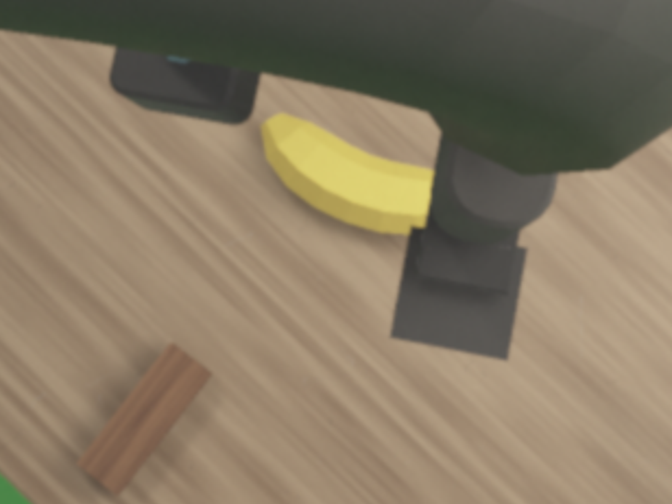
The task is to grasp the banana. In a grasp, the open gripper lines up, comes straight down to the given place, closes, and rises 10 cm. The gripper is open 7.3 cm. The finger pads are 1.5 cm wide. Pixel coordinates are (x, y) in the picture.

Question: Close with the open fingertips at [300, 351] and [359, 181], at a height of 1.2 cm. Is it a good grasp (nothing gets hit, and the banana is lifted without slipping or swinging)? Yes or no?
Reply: No
